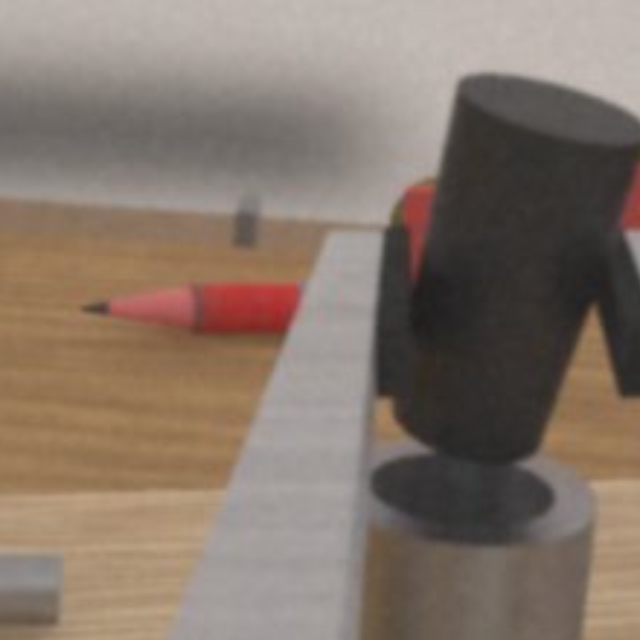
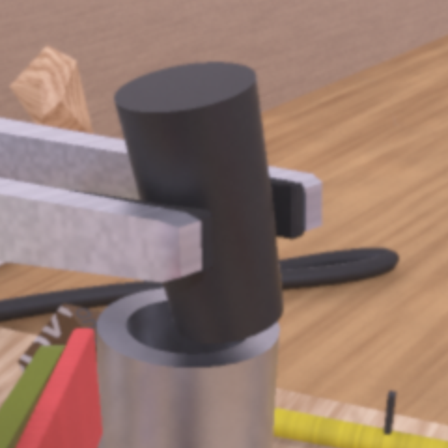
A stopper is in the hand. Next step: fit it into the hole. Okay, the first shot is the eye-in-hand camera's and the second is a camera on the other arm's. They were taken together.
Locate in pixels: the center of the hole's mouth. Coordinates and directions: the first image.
(461, 487)

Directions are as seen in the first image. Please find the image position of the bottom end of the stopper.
(466, 422)

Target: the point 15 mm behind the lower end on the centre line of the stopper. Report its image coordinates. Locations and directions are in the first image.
(511, 261)

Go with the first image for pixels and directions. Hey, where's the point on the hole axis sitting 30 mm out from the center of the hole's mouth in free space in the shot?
(497, 116)

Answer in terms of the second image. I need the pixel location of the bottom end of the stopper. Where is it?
(229, 315)

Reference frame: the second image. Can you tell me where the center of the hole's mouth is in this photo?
(189, 325)

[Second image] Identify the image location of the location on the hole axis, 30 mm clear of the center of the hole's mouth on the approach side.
(195, 81)

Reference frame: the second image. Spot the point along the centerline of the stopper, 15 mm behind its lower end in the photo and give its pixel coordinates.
(206, 198)

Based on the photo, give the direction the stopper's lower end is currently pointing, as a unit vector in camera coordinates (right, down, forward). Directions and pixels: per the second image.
[0.12, 0.85, 0.51]

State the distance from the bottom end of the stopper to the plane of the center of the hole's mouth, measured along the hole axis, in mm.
3.3

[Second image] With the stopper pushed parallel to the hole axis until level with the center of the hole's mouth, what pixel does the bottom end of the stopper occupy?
(228, 340)

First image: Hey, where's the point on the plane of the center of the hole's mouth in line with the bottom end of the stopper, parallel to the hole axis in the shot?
(462, 460)

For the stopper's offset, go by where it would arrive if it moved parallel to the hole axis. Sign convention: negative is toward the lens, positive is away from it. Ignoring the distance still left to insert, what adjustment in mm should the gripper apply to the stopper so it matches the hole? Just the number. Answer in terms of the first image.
-6.0

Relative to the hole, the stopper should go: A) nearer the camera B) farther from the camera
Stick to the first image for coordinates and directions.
A

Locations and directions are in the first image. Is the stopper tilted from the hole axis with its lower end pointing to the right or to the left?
left

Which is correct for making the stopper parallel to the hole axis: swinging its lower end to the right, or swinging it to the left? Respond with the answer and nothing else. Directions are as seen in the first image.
right

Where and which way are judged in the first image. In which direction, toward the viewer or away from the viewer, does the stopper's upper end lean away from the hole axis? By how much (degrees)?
8° toward

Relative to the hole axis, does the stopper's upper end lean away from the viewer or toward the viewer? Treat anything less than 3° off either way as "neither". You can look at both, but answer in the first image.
toward

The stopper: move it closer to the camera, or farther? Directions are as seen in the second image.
Farther
